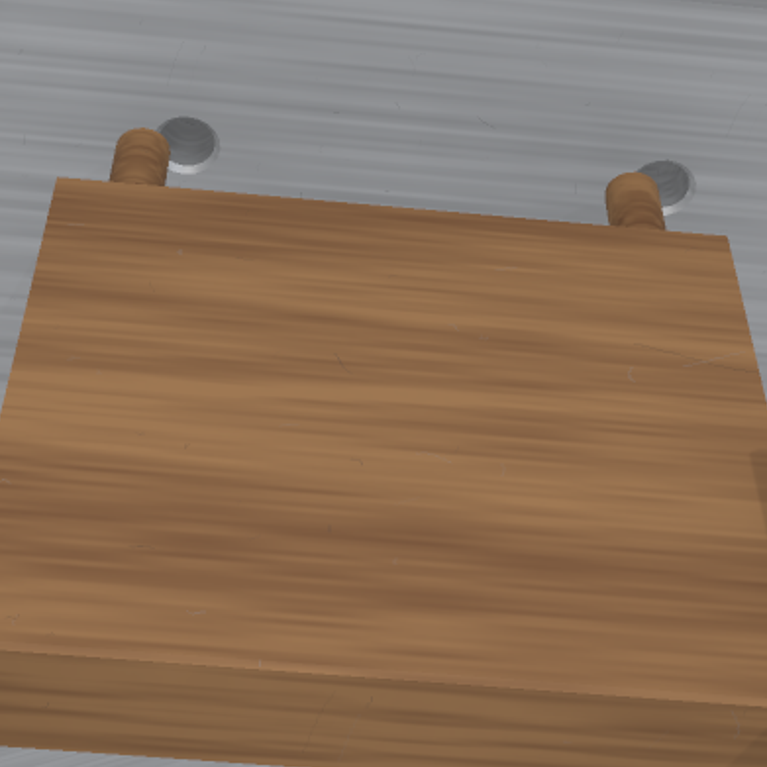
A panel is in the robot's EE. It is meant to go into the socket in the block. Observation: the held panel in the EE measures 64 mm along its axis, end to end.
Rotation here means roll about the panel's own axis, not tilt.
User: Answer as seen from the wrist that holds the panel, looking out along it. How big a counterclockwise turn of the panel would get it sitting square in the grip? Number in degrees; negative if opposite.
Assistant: 6
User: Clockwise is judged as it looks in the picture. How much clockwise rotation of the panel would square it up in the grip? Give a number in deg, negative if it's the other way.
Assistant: -6
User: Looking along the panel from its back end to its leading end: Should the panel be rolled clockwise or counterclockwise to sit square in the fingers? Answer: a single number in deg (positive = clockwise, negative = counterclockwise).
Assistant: -6
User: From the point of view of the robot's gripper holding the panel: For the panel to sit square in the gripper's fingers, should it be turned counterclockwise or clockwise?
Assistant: Counterclockwise
